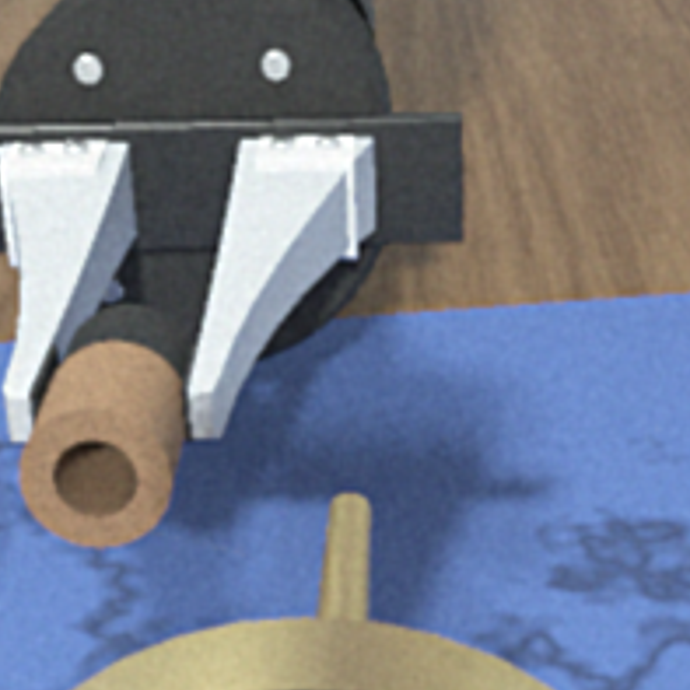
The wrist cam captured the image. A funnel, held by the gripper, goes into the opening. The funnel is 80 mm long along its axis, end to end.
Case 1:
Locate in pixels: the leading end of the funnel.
(349, 511)
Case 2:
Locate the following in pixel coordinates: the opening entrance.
(95, 479)
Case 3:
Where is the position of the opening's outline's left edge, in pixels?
(52, 471)
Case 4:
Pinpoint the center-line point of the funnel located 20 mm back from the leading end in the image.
(343, 601)
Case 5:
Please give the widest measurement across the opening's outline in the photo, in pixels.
86
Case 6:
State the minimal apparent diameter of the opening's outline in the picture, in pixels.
76
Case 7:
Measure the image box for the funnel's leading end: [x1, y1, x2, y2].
[328, 493, 370, 529]
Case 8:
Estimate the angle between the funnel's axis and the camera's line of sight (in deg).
31
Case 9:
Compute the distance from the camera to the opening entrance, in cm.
22.8 cm
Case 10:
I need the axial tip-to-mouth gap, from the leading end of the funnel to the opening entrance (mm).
3.6
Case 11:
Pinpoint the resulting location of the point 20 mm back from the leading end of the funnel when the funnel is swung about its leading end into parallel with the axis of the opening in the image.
(347, 586)
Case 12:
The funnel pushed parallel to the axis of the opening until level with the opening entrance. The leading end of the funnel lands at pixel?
(349, 499)
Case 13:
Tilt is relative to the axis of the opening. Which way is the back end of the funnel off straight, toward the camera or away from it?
Away from the camera, by 6°.
